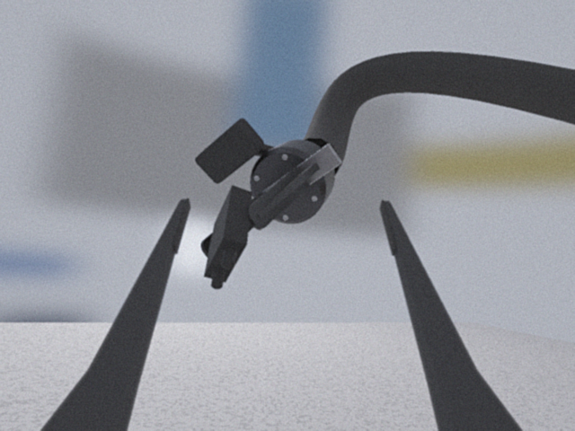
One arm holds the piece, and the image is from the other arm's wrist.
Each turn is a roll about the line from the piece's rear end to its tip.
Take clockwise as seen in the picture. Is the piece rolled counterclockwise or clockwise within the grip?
Counterclockwise
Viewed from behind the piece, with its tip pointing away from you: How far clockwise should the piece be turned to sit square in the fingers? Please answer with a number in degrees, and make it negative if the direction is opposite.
-24
